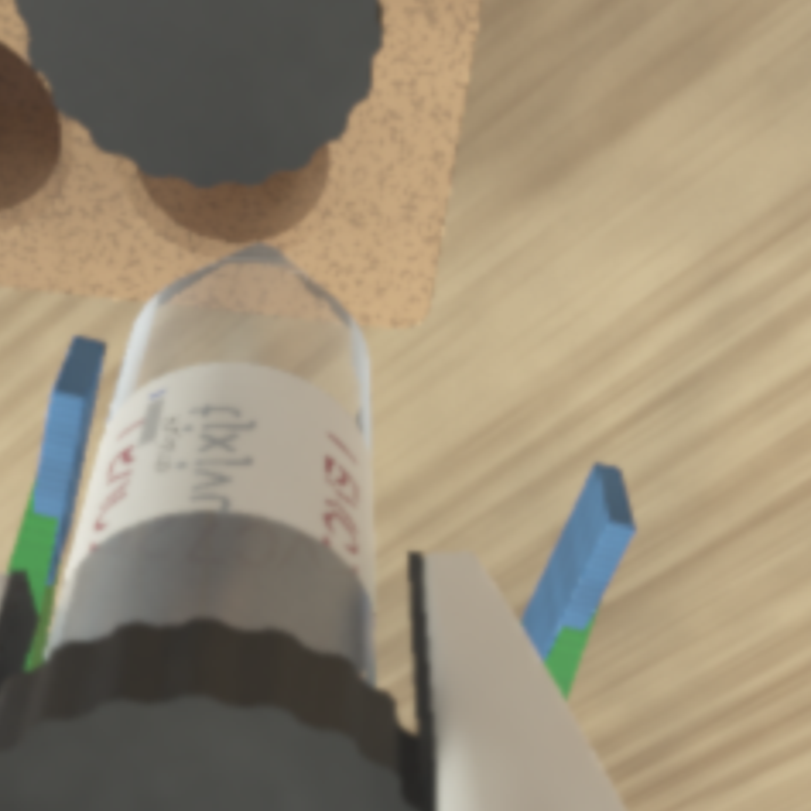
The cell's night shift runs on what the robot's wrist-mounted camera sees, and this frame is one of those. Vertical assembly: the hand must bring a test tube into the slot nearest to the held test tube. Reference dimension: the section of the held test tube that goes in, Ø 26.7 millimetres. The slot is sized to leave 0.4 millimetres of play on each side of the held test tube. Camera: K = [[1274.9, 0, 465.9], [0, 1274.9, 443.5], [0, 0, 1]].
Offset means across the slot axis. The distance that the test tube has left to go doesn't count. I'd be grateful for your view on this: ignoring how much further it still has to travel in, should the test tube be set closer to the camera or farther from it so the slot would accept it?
closer

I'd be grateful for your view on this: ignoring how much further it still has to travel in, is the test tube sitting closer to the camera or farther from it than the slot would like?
farther

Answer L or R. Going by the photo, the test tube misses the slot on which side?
R

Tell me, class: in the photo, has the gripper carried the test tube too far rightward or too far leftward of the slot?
It has carried it too far rightward.

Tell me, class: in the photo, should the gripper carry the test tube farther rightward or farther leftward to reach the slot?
It should carry it farther leftward.

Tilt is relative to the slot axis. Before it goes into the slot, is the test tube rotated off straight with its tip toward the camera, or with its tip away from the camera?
It's rotated with its tip away from the camera.

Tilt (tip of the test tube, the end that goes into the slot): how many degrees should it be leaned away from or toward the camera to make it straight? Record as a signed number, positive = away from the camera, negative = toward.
-2°

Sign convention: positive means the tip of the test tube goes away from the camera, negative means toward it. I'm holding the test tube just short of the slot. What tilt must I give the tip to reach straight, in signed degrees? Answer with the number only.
-2
